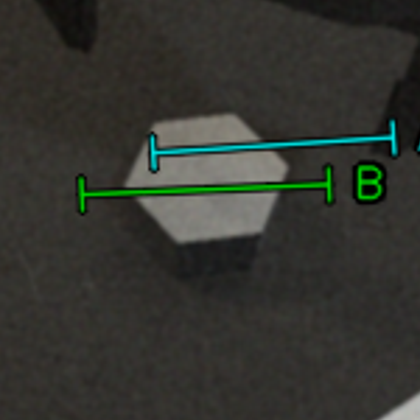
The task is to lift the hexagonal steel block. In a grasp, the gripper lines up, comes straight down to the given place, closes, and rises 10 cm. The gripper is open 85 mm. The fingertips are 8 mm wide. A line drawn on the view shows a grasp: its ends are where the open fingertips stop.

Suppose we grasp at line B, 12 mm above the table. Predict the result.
It's held firmly, and lifts cleanly.
